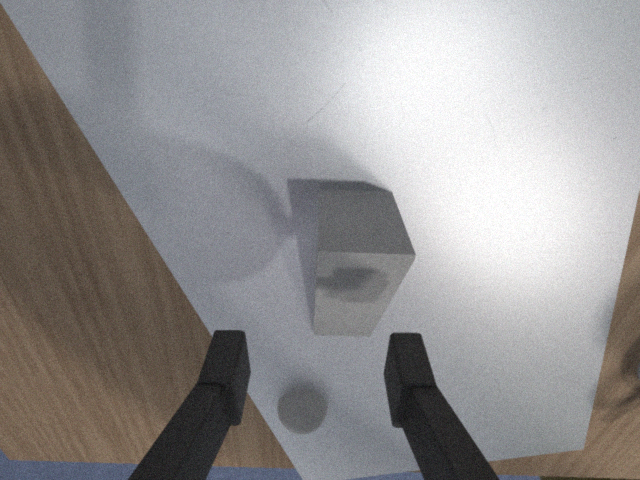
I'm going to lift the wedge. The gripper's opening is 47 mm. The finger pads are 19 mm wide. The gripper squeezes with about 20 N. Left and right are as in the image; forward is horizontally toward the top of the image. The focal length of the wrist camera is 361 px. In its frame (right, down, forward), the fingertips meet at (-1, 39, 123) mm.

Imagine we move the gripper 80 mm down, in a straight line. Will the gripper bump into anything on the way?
Yes
